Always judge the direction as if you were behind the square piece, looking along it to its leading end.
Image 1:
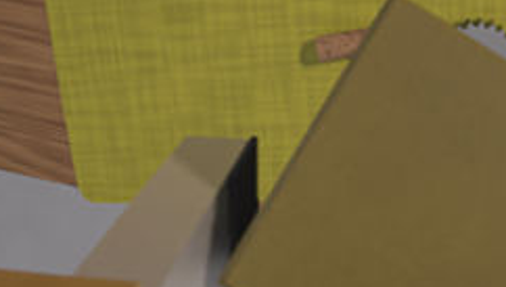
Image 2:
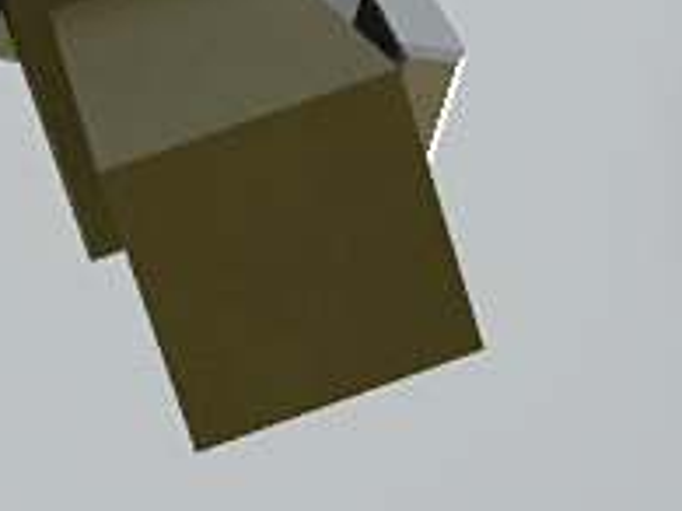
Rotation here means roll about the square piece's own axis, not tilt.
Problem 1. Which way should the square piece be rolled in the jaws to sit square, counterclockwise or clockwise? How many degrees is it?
counterclockwise, 29.0°
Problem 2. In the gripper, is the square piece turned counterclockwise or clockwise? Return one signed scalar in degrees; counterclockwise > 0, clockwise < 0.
-29.0
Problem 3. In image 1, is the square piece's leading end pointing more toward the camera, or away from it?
away
